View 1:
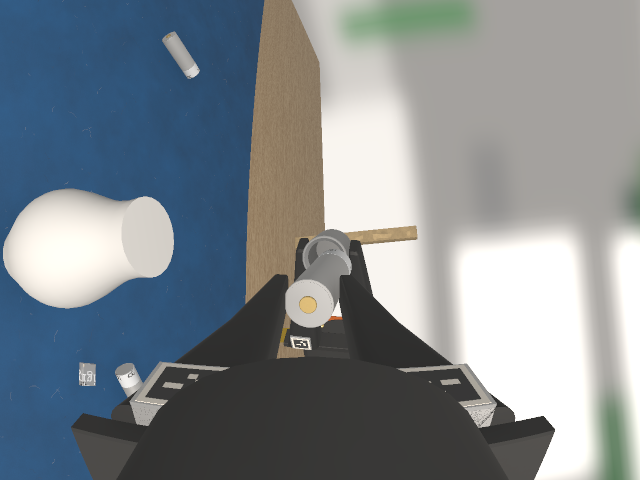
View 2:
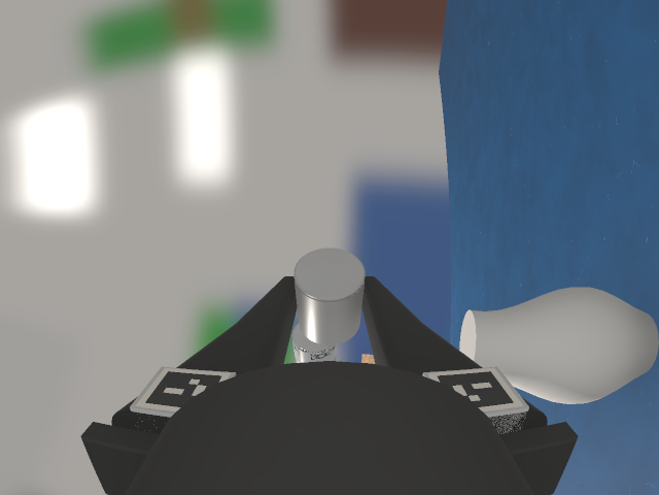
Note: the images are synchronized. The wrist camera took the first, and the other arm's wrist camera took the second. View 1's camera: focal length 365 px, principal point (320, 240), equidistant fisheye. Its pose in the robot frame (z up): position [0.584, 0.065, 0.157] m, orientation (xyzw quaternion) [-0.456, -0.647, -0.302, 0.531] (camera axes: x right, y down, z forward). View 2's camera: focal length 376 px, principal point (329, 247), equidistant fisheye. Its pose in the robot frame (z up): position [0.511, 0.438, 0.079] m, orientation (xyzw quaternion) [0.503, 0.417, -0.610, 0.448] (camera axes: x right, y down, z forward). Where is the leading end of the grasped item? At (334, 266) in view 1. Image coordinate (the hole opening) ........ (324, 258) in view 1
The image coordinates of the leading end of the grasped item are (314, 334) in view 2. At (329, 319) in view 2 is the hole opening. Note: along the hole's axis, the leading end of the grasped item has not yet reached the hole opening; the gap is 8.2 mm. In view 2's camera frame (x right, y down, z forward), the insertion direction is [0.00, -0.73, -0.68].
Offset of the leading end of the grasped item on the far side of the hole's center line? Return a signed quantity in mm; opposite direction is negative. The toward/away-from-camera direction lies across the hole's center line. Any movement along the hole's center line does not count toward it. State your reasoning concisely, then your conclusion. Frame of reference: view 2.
View 2: leading end at (314, 334), hole at (329, 319)
View 1: leading end at (334, 266), hole at (324, 258)
Let g be the gap along the axis, d the offset away from view 2's camera, and s the offset to the right in view 2
s ≈ -7.2 mm
In view 2 it looks 7.0 mm out along the axis: 0.59 g - 0.81 d - 0.03 s = 7.0
In view 1 it looks 7.3 mm across the axis (right is positive): -0.59 d - 0.81 s = 7.3
Solving: g = 8.1 mm, d = -2.5 mm
Final answer: -2.5
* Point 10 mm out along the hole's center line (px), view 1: (321, 261)
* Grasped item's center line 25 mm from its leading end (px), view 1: (326, 276)
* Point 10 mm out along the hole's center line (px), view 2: (329, 332)
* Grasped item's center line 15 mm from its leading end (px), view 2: (315, 351)
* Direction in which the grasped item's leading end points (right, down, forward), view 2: [0.00, -0.73, -0.68]
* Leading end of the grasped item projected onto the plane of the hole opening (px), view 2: (313, 324)
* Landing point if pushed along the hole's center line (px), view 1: (335, 263)
